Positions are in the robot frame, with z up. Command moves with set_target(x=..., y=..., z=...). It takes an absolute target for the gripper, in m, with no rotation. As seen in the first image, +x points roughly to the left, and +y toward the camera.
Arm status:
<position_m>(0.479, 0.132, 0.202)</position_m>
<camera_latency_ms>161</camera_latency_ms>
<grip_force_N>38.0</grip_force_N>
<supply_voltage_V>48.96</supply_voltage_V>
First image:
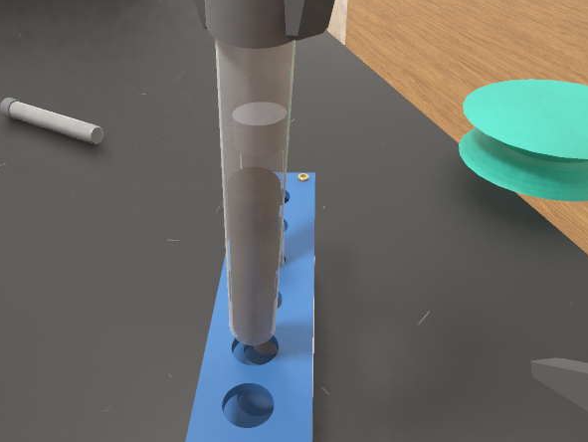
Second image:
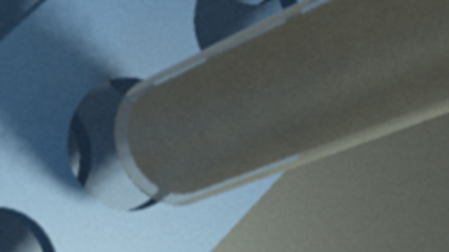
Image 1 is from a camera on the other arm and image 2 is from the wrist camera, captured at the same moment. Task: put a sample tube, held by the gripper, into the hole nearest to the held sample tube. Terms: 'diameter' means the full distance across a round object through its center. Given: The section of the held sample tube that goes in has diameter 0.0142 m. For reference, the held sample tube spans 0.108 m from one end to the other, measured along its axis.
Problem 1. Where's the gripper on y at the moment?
0.132
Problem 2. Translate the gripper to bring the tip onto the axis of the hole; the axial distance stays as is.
set_target(x=0.479, y=0.132, z=0.202)
